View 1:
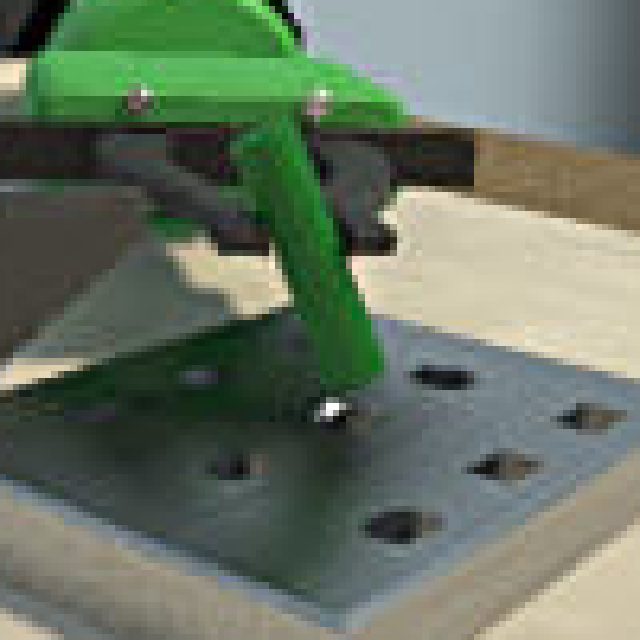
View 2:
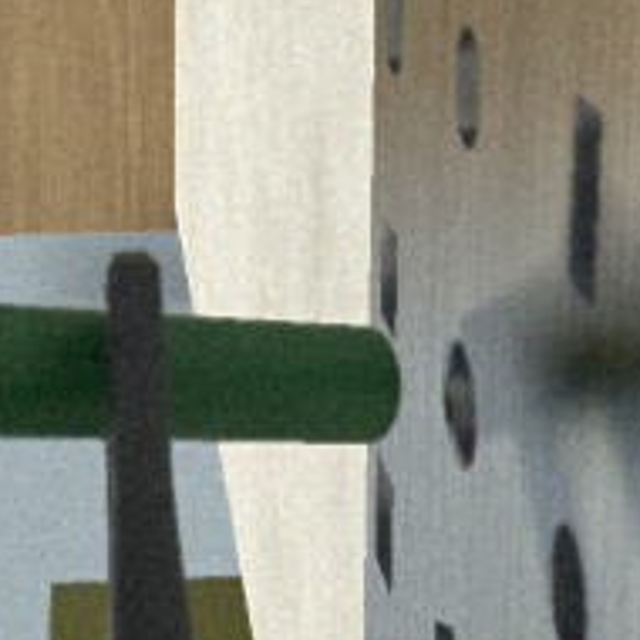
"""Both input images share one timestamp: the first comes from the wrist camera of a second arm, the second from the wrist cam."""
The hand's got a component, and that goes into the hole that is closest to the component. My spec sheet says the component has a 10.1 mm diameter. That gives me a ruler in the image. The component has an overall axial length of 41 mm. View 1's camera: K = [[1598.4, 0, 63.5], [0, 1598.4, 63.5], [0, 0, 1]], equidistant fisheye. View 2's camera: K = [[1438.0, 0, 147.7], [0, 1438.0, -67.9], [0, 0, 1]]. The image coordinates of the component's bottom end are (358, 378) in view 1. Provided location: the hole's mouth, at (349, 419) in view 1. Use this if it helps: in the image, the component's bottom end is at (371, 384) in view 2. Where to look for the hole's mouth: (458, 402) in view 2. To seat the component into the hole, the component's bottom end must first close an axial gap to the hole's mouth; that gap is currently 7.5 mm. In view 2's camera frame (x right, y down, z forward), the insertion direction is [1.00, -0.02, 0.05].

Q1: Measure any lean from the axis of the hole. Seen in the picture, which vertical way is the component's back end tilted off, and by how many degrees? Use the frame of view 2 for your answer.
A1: Up, 3°
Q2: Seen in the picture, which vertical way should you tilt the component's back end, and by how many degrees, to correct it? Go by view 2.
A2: Down, 3°
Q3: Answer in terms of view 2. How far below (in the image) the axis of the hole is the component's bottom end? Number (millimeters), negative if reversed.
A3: -2
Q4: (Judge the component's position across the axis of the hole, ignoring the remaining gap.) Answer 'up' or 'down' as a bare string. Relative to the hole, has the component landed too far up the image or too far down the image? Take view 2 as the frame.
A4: up
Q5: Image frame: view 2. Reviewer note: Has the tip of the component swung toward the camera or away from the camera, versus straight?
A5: The tip has swung 25° away from the camera.
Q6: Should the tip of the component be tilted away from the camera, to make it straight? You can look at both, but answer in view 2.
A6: No
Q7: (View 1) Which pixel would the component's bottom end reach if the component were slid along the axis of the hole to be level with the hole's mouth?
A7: (354, 423)
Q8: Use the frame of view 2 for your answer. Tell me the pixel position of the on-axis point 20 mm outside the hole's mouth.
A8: (232, 409)
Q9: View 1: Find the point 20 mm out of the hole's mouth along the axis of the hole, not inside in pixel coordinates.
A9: (360, 296)
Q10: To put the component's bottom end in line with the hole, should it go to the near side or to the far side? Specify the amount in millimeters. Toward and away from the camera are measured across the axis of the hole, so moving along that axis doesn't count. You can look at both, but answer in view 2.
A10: 1 mm to the near side
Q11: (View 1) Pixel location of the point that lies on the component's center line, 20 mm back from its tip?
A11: (311, 260)
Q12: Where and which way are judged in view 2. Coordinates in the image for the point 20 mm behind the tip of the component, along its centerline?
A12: (173, 376)
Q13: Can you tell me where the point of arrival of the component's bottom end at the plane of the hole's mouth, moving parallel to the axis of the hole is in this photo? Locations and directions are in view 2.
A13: (454, 381)
